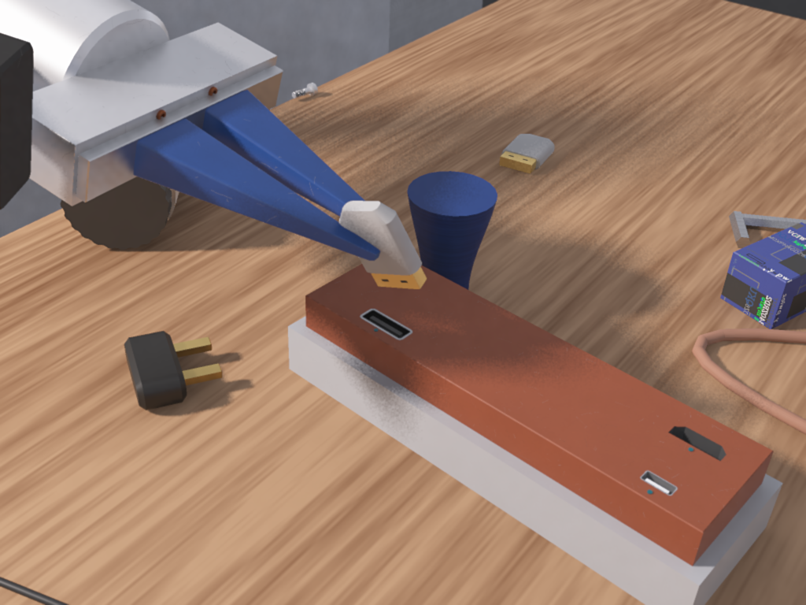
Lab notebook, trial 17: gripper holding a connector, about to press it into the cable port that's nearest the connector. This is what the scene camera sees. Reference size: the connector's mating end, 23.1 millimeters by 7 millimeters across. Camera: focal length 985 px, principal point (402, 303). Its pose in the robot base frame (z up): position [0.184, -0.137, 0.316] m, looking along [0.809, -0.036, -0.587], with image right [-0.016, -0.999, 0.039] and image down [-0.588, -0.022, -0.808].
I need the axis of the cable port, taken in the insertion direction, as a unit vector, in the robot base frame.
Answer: [0.00, 0.00, -1.00]
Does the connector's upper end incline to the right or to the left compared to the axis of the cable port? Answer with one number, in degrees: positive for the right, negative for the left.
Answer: -25
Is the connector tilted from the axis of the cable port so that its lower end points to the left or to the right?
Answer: right
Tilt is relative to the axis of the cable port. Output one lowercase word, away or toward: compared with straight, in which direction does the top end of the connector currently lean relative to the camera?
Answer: toward
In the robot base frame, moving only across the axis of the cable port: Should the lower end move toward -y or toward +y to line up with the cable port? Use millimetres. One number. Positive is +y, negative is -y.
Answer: +6.2
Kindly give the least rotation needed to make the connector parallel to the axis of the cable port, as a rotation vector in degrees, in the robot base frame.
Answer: [25, 3, 0]
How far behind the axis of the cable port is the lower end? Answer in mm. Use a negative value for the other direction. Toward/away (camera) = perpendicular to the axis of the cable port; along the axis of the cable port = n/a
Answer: -6.3
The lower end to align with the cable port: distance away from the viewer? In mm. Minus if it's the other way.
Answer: +6.3
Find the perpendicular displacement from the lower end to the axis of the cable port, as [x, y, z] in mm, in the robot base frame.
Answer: [6.5, 6.2, 0.0]
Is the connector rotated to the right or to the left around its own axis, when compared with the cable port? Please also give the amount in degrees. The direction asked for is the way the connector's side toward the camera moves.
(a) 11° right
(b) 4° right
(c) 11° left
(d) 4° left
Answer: a
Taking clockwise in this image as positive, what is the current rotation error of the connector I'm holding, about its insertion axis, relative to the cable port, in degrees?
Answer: -11°
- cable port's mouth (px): (386, 324)
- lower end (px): (402, 282)
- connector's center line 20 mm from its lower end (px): (383, 248)
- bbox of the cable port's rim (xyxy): [361, 309, 411, 339]
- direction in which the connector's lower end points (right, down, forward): [0.39, 0.71, 0.59]
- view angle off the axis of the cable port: 53°
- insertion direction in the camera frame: [-0.04, 0.81, 0.59]
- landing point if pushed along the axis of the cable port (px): (399, 333)
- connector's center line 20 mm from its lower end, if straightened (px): (404, 243)
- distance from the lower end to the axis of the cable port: 9.0 mm
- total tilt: 25°
